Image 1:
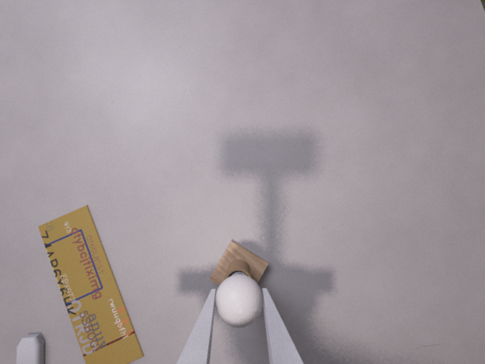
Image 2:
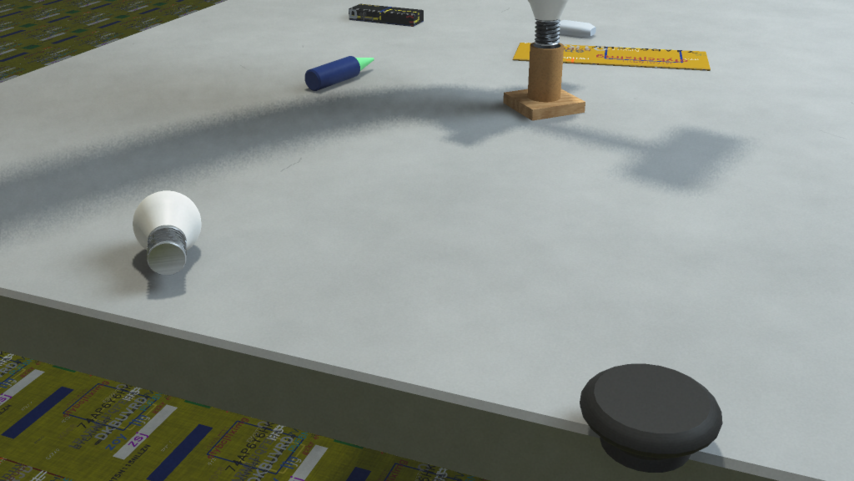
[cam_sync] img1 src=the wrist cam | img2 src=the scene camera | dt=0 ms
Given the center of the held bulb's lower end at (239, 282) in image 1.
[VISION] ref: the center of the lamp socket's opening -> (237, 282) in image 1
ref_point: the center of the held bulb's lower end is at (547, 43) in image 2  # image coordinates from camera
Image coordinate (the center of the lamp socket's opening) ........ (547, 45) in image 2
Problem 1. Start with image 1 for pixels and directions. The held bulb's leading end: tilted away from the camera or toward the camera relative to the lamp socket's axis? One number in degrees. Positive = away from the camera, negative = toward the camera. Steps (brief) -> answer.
Leading end at (239, 282)
30 mm back along its center line: (239, 300)
If it were straight, that would be at (237, 299)
The difference has a component of 1.0 px away from the camera
At about 1.97 px/mm, that's 1.0 / 1.97 = 0.5 mm
Its back end leans asin(0.5 / 30) = 1° that way, so its leading end points toward the camera
So: -1
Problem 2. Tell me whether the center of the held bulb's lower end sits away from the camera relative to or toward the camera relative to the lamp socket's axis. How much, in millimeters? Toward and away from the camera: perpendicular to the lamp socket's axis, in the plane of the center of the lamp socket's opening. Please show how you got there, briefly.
Image 1: leading end at (239, 282), lamp socket at (237, 282)
Image 2: leading end at (547, 43), lamp socket at (547, 45)
Let g be the gap along the axis, d the offset away from image 1's camera, and s the offset to the right in image 1
s ≈ 0.7 mm
In image 1 it looks 0.0 mm out along the axis: 0.27 g + 0.96 d - 0.01 s = 0.0
In image 2 it looks 1.2 mm out along the axis: 0.97 g + 0.14 d - 0.21 s = 1.2
Solving: g = 1.4 mm, d = -0.4 mm
So: 0.4 mm toward
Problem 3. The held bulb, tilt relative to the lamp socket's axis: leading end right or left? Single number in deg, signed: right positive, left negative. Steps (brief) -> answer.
Leading end at (239, 282)
30 mm back along its center line: (239, 300)
If it were straight, that would be at (237, 299)
The difference has a component of 1.5 px right
At about 1.88 px/mm, that's 1.5 / 1.88 = 0.8 mm
Its back end leans asin(0.8 / 30) = 2° that way, so its leading end points left
So: -2
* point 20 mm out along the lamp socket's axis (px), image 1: (237, 292)
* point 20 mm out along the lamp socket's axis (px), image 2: (549, 8)
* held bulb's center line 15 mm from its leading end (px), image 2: (547, 15)
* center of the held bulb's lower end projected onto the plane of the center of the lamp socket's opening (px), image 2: (546, 45)
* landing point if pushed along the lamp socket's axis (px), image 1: (239, 282)
